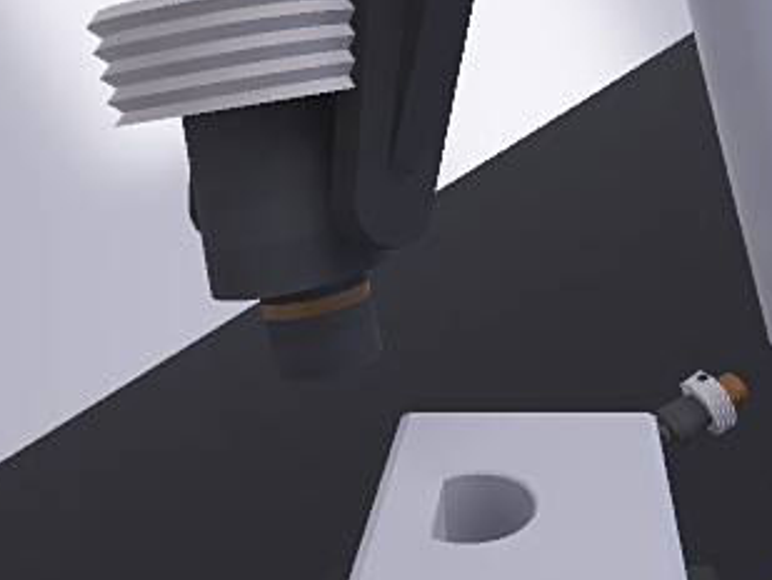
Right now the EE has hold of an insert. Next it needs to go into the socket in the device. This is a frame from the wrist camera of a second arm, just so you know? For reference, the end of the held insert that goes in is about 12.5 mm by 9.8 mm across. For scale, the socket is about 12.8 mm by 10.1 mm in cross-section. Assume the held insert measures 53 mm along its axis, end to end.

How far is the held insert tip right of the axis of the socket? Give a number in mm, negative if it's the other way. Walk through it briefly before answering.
Tip at (329, 363), socket at (473, 504)
Gap along the axis ≈ 8.0 mm
Pushed straight in, it lands at (335, 423)
Its miss has a component of 130.6 px left
Scale that way ≈ 9.13 px/mm
Offset = 130.6 / 9.13 = 14.3 mm
=> -14.3
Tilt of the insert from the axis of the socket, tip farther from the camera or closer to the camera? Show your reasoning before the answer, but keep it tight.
If it were straight, the insert would be seen about 66° from end-on
It's seen about 75° from end-on
Its tail end leans 75 - 66 = 9° farther from the camera, so its tip points closer to the camera
=> Closer
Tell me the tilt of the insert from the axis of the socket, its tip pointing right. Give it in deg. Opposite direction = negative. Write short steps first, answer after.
Tip at (329, 363)
30 mm back along its center line: (268, 103)
If it were straight, that would be at (303, 103)
The difference has a component of 39.0 px left
At about 9.69 px/mm, that's 39.0 / 9.69 = 4.0 mm
Its tail end leans asin(4.0 / 30) = 8° that way, so its tip points right
=> 8
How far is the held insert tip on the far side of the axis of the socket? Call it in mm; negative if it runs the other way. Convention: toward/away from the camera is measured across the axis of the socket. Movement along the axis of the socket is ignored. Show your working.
Tip at (329, 363), socket at (473, 504)
Gap along the axis ≈ 8.0 mm
Pushed straight in, it lands at (335, 423)
Its miss has a component of 93.2 px farther from the camera
Scale that way ≈ 4.61 px/mm
Offset = 93.2 / 4.61 = 20.2 mm
=> 20.2
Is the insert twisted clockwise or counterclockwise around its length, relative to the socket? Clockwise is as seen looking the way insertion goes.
Clockwise
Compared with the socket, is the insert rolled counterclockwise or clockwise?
Clockwise
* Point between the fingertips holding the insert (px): (295, 244)
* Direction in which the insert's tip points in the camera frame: [0.16, 0.95, 0.26]
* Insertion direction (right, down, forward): [0.00, 0.93, 0.37]
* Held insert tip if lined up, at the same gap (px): (470, 436)
